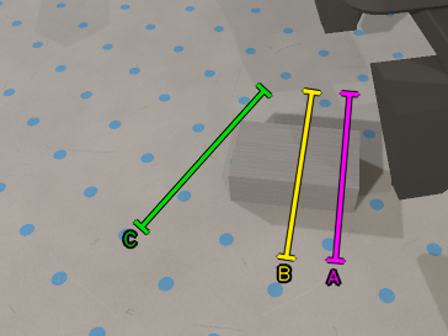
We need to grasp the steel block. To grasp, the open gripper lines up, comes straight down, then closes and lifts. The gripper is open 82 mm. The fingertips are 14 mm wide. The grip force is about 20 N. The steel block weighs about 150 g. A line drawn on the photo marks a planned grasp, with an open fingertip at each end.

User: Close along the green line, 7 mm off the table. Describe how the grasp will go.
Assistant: A finger catches its edge, and pushes it aside.
